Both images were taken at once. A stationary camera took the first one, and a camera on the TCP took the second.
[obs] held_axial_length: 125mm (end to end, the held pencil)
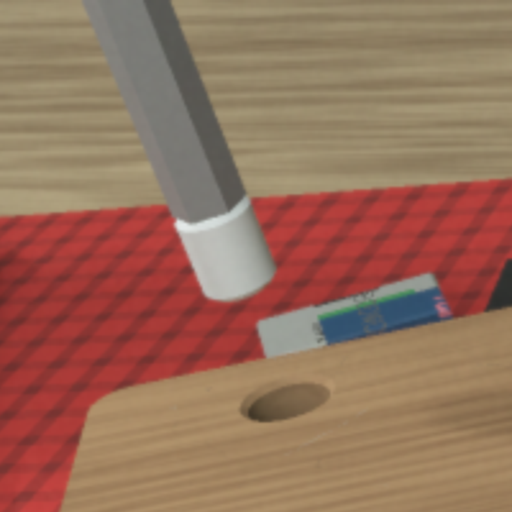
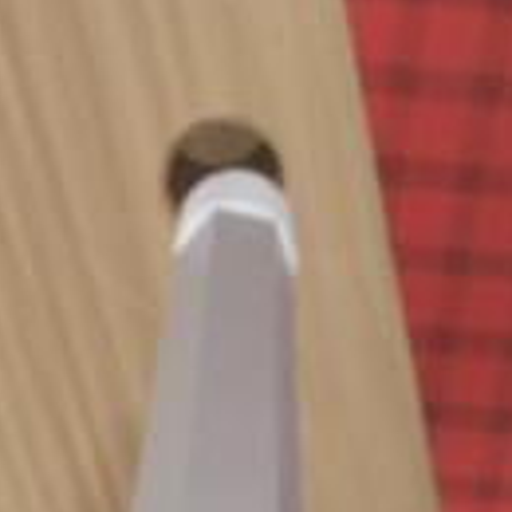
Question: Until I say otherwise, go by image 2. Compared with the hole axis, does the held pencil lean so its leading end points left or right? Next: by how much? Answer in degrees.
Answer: 3° right
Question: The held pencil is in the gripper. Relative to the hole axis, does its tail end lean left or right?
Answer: left
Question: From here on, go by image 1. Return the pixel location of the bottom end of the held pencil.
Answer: [242, 285]
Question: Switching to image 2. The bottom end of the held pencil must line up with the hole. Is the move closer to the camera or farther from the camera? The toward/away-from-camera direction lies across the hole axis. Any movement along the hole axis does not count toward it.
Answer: farther
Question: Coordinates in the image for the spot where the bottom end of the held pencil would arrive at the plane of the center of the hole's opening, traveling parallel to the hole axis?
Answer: [230, 171]
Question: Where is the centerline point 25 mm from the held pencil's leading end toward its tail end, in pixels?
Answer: [231, 310]
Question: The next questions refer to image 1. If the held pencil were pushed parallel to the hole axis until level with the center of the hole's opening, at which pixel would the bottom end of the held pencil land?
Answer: [277, 397]
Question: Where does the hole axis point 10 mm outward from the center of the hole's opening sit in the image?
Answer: [268, 335]
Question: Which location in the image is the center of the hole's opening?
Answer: [287, 397]
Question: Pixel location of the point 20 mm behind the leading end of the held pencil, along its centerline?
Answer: [189, 155]
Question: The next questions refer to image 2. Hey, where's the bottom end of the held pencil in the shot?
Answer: [237, 229]
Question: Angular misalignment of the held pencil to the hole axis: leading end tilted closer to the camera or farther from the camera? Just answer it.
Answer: farther
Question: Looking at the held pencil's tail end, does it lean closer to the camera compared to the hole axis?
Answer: yes
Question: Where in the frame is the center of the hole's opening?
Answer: [226, 188]
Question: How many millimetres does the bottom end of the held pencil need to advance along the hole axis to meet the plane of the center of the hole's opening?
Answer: 17.7 mm
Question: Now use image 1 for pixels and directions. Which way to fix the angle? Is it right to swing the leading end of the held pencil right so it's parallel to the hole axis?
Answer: no
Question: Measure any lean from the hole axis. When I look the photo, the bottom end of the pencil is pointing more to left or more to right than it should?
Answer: right
